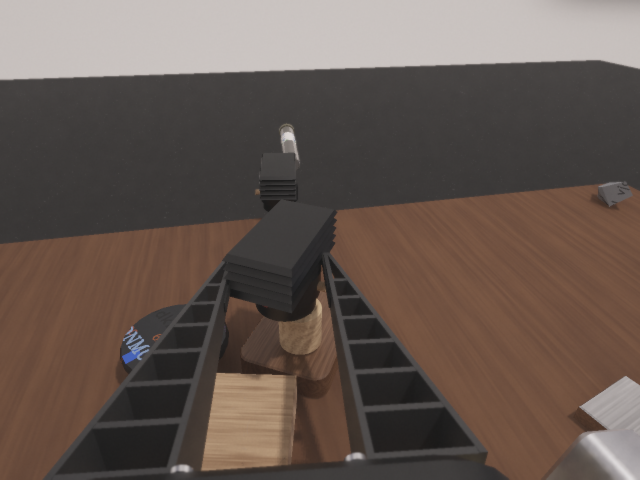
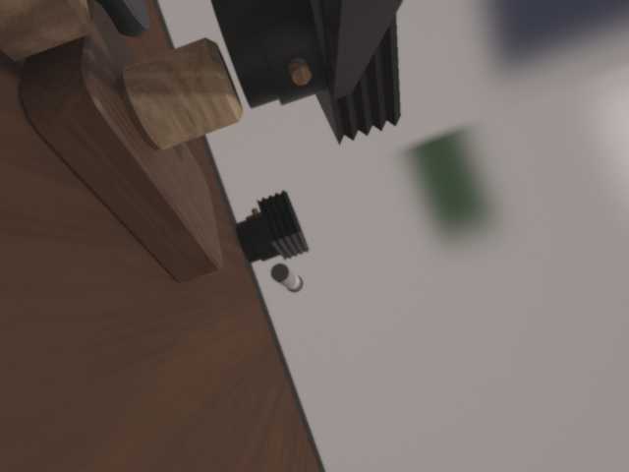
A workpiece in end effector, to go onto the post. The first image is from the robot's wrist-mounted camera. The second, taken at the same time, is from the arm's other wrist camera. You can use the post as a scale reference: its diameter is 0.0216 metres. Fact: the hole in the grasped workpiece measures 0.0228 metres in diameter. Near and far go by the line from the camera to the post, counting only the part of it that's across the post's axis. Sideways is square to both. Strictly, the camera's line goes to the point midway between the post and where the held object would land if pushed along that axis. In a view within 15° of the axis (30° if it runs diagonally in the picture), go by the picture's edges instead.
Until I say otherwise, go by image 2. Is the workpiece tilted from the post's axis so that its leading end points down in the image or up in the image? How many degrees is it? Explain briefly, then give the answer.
Leading end at (231, 53)
20 mm back along its center line: (303, 29)
If it were straight, that would be at (302, 27)
The difference has a component of 2.0 px down in the image
At about 4.23 px/mm, that's 2.0 / 4.23 = 0.5 mm
Its back end leans asin(0.5 / 20) = 1° that way, so its leading end points up in the image
Answer: Up, 1°
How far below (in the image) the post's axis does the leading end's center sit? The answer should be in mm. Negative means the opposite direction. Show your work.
Leading end at (231, 53), post at (230, 78)
Gap along the axis ≈ 2.4 mm
Pushed straight on, it lands at (222, 56)
Its miss has a component of 22.9 px up in the image
Scale that way ≈ 4.21 px/mm
Offset = 22.9 / 4.21 = 5.4 mm
Answer: -5.4
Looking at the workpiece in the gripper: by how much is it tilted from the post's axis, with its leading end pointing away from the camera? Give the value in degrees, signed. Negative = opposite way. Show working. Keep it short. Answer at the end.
If it were straight, the workpiece would be seen about 89° from end-on
It's seen about 88° from end-on
Its back end leans 89 - 88 = 1° toward the camera, so its leading end points away from the camera
Answer: 1
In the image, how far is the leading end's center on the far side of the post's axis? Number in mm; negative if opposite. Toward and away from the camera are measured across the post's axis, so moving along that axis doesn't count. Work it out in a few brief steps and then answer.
Image 2: leading end at (231, 53), post at (230, 78)
Image 1: leading end at (285, 301), post at (299, 304)
Let g be the gap along the axis, d the offset away from image 2's camera, and s the offset downward in image 2
s ≈ -5.4 mm
In image 2 it looks 2.6 mm out along the axis: 1.0 g + 0.04 d = 2.6
In image 1 it looks -6.7 mm across the axis (right is positive): -0.64 d + 0.77 s = -6.7
Solving: g = 2.4 mm, d = 4.0 mm
Answer: 4.0
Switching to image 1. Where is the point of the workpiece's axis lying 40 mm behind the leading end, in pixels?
(285, 230)
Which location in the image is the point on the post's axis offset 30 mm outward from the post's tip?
(298, 253)
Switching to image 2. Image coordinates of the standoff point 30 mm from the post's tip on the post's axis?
(339, 38)
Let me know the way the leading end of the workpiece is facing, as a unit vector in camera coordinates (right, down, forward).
[-0.95, 0.32, 0.00]
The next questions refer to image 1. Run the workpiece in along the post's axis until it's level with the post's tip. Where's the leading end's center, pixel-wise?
(286, 305)
